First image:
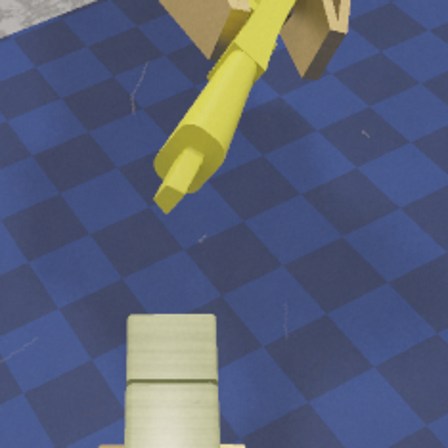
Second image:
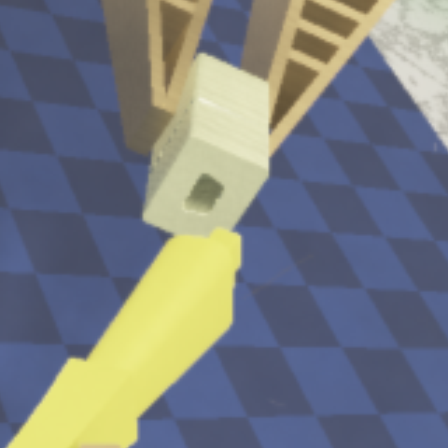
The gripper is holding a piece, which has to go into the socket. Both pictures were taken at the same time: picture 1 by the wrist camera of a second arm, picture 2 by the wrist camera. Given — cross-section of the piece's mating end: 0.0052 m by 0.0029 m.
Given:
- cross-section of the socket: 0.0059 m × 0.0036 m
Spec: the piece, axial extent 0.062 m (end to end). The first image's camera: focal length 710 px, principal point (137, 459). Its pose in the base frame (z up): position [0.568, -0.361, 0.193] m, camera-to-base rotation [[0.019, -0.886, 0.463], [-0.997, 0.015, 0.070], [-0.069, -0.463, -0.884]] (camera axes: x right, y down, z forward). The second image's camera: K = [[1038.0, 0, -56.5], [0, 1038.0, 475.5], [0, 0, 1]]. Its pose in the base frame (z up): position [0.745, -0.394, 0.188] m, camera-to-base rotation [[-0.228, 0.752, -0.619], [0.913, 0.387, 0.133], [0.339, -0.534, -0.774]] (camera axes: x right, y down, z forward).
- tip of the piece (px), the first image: (167, 198)
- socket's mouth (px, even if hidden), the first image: (171, 344)
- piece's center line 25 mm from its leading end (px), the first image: (224, 94)
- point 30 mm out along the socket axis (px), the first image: (170, 179)
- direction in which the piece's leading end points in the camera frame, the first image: [-0.37, 0.81, -0.45]
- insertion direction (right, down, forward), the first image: [-0.02, 0.91, -0.41]
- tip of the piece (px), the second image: (228, 249)
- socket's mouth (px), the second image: (204, 196)
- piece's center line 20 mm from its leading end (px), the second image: (152, 340)
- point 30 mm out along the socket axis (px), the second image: (192, 342)
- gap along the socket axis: 19.9 mm
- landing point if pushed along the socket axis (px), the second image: (232, 157)
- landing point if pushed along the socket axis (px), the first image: (168, 316)

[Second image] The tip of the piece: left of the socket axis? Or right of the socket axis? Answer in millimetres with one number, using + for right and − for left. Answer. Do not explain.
3.2

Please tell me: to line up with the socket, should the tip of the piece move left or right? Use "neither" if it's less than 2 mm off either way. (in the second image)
left

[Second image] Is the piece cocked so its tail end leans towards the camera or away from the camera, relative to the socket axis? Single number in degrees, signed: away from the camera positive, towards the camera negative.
-5

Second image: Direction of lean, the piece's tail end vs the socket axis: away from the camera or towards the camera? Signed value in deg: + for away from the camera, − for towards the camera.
-5

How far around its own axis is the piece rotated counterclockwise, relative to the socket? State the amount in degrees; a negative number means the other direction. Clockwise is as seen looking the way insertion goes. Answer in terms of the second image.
31

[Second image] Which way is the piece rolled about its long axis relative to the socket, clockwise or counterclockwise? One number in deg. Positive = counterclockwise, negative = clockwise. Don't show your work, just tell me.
31

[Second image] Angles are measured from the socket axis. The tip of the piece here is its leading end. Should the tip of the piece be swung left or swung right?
It should be swung left.

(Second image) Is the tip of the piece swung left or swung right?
It's swung right.

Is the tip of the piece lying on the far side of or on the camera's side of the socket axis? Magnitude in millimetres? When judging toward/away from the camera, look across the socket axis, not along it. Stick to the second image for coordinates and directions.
5.4 mm to the camera's side

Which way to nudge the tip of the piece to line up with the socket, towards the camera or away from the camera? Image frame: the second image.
away

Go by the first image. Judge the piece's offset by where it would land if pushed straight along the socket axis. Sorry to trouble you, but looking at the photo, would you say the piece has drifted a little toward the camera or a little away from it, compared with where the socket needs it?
toward

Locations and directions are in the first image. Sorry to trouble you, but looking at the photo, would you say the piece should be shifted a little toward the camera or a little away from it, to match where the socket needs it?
away

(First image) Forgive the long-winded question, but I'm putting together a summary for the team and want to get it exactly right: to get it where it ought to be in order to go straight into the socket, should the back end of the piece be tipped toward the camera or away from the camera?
Toward
